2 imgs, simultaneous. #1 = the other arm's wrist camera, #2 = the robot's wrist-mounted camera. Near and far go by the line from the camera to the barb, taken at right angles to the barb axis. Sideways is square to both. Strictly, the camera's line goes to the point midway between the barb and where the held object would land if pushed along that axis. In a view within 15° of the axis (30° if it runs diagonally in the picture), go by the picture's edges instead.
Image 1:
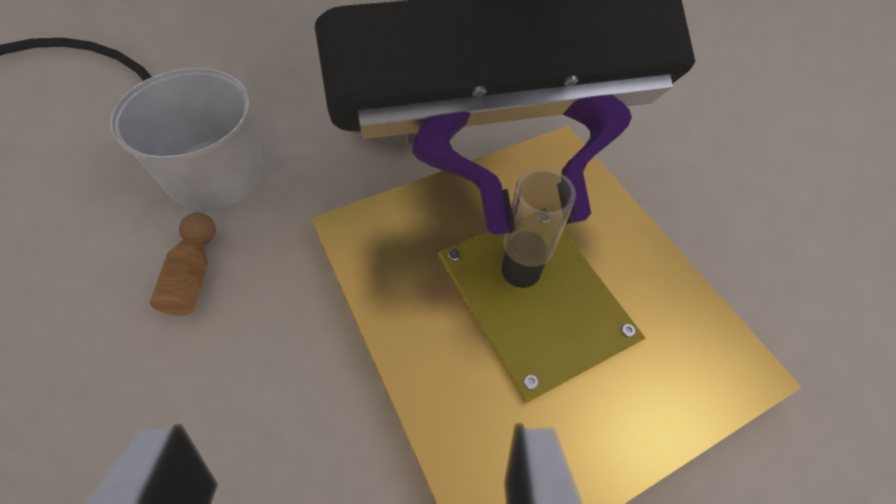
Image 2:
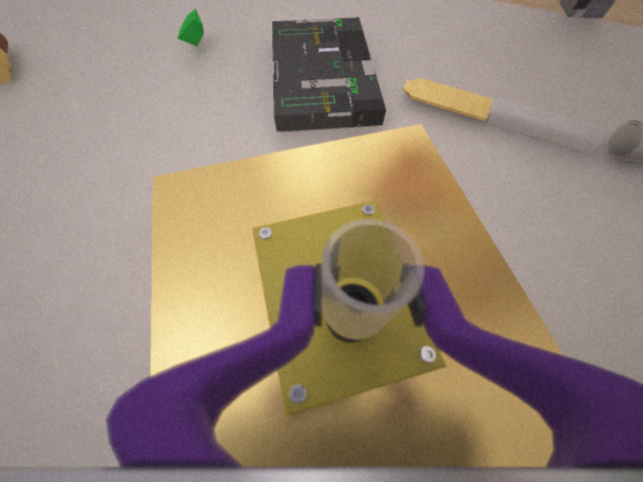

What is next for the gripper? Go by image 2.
It's lined up and straight, so slide it straight on.

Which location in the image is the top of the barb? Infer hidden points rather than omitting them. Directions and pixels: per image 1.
[529, 245]

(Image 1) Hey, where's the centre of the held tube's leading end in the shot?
[529, 244]

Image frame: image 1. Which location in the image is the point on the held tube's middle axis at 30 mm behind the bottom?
[543, 198]

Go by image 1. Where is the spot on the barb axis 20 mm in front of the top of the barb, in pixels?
[538, 215]

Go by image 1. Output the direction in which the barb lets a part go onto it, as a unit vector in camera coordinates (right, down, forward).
[-0.04, 0.55, 0.84]

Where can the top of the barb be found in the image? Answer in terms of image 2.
[354, 304]

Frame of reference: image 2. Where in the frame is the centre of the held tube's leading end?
[354, 304]

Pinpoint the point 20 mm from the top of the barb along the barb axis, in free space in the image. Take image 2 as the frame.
[363, 284]

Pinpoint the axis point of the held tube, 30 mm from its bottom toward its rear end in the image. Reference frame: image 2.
[369, 269]

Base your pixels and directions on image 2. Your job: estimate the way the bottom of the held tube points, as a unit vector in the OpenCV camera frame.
[0.00, 0.46, 0.89]

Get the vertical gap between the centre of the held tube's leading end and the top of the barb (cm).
0.0 cm

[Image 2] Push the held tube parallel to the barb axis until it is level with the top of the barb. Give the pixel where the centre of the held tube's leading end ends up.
[354, 304]

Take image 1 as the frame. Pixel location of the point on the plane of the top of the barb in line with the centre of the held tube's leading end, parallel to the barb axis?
[529, 245]
